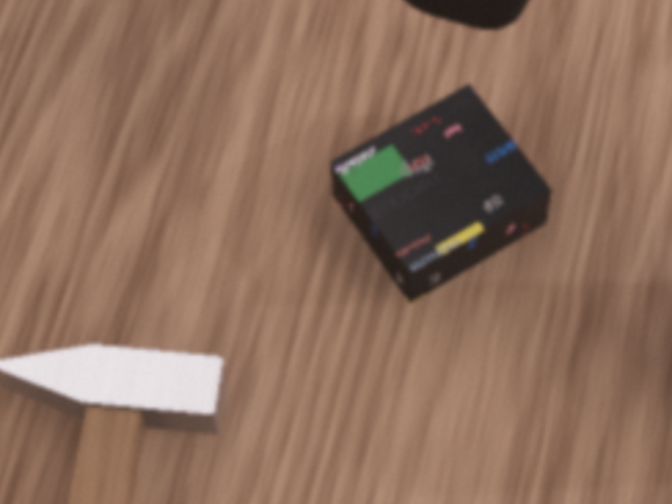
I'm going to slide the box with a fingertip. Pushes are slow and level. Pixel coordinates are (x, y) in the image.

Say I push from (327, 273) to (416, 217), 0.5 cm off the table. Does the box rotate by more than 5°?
No
